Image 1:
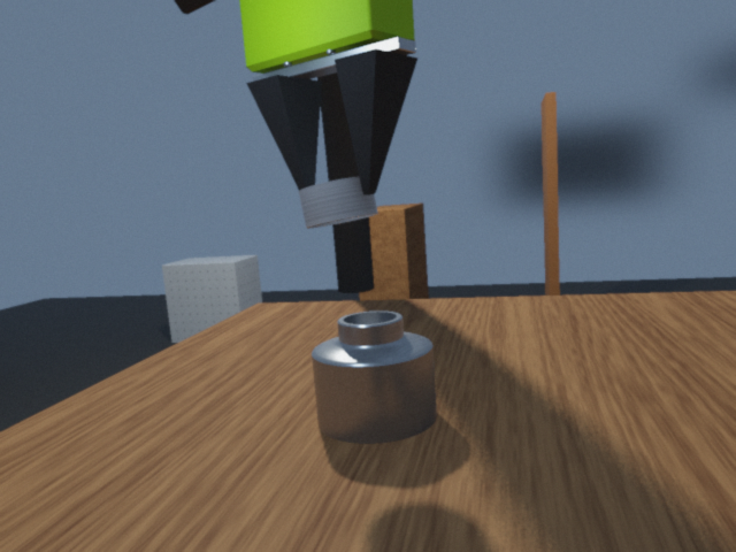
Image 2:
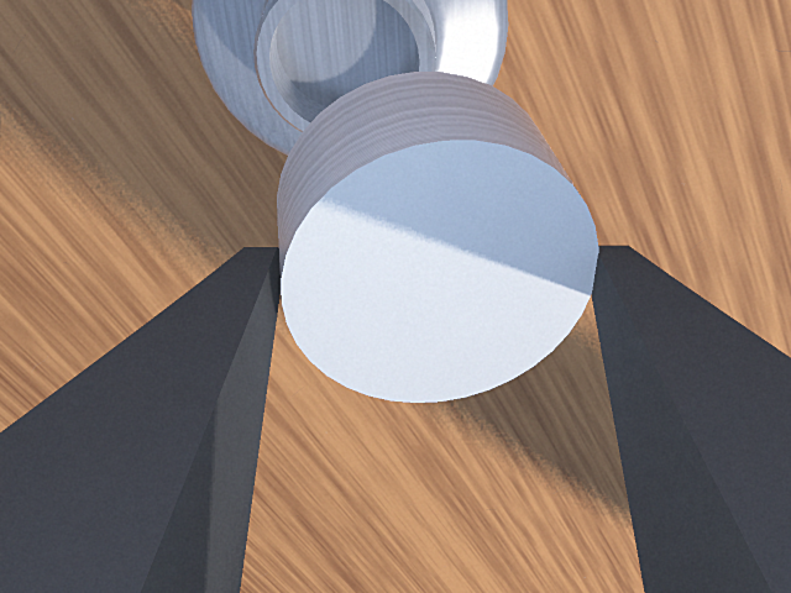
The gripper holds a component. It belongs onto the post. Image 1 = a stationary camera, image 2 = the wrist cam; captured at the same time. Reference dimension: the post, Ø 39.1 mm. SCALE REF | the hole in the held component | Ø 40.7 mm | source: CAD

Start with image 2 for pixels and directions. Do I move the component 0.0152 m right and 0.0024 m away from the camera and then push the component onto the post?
No. That move goes the wrong way. Tilt the component's back end 8.9° left, pivoting on its leading end. Shift the component 0.0152 m left and 0.0024 m away from the camera. Then push it straight on.
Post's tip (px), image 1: (369, 317)
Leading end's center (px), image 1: (342, 221)
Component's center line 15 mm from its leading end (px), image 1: (337, 196)
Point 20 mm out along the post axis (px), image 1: (367, 284)
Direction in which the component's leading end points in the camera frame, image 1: [0.20, 0.98, 0.07]
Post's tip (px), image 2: (344, 64)
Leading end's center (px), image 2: (416, 204)
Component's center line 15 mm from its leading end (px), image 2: (433, 257)
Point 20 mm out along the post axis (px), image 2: (337, 104)
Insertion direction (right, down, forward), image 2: [0.02, -0.62, 0.79]
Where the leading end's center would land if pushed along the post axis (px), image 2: (416, 60)
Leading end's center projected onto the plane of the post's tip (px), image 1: (349, 316)
